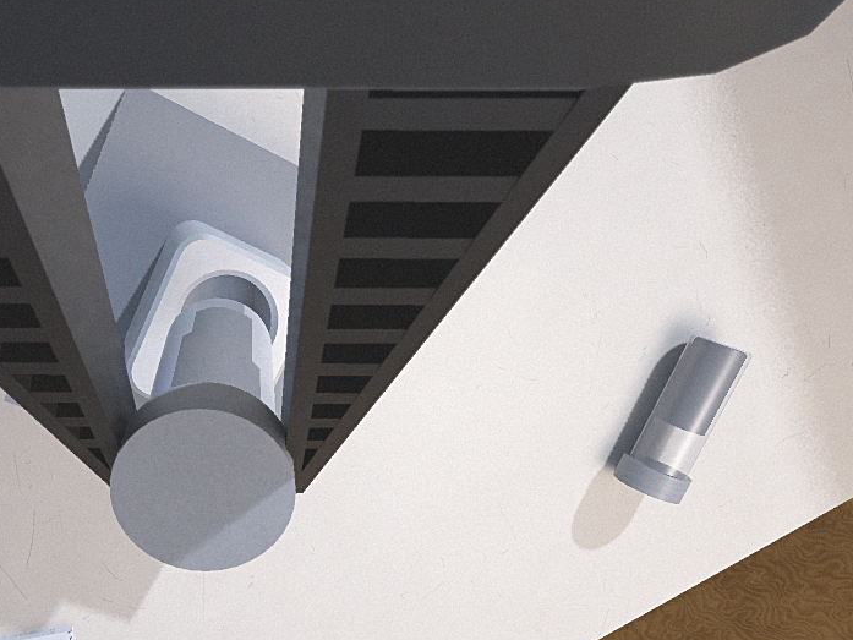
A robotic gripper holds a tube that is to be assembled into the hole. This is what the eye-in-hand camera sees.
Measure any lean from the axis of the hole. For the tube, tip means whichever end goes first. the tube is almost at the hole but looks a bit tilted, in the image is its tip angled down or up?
its tip is angled up.

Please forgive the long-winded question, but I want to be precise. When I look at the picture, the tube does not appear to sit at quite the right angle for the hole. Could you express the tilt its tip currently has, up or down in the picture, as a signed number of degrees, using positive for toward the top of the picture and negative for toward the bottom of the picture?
+5°

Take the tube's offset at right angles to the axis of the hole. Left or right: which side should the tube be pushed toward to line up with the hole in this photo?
right

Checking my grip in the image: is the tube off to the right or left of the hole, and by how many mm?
Left, 6.6 mm

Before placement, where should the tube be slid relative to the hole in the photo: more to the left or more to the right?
It should be slid more to the right.

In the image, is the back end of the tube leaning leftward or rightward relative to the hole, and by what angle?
Leftward, 9°

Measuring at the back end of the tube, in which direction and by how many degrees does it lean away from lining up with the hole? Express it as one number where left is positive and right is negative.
+9°

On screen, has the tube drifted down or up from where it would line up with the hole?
Up

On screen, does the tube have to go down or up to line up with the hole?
Down
